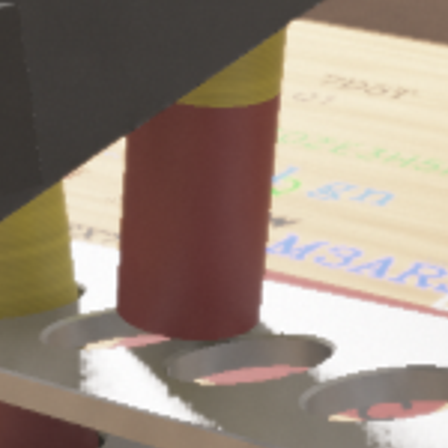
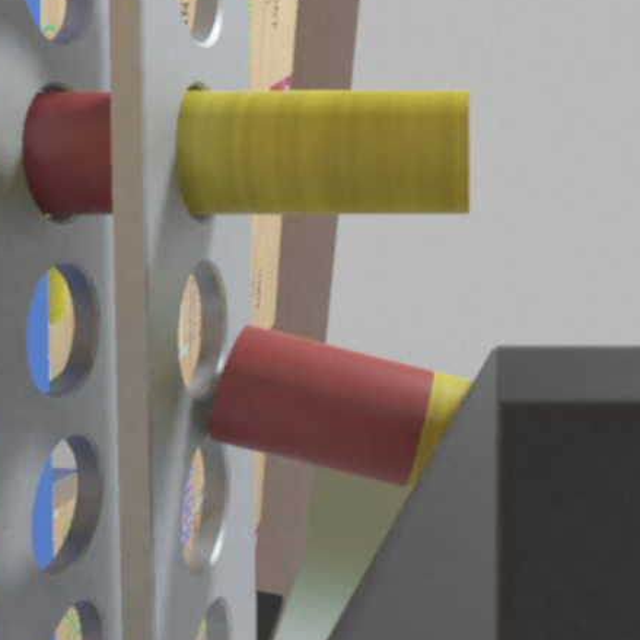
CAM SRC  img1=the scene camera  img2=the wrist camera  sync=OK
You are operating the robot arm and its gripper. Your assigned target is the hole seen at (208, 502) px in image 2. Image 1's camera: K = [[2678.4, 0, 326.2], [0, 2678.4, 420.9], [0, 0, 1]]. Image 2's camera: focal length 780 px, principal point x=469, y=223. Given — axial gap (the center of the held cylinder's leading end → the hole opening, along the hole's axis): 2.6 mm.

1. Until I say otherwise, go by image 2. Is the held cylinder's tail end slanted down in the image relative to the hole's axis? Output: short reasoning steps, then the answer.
Tip at x=231, y=381
30 mm back along its center line: x=408, y=425
If it were straight, that would be at x=414, y=381
The difference has a component of 42.9 px down in the image
At about 6.21 px/mm, that's 42.9 / 6.21 = 6.9 mm
Its tail end leans asin(6.9 / 30) = 13° that way, so its tip points up in the image
Final answer: yes
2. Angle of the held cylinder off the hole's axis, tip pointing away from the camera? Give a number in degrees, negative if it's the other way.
-7
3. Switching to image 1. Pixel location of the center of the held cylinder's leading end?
x=188, y=308
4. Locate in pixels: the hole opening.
x=249, y=357
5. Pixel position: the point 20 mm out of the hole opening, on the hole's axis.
x=231, y=202
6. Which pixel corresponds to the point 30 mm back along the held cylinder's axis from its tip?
x=204, y=93
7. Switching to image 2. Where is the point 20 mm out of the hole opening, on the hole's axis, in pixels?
x=333, y=503
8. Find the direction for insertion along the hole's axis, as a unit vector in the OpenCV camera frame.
[-1.00, 0.00, 0.01]
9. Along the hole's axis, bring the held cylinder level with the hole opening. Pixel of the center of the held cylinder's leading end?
x=215, y=381
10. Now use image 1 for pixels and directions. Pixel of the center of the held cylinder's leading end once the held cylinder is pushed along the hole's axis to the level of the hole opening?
x=190, y=328
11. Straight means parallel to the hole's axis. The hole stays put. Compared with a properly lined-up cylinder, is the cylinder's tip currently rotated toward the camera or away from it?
The tip is rotated 11° away from the camera.
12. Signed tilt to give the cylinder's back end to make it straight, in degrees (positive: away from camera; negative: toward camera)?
+11°
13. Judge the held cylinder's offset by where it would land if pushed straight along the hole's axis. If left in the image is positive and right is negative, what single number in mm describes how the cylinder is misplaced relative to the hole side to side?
+7.1 mm
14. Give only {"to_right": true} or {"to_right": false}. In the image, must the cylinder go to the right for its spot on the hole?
{"to_right": true}
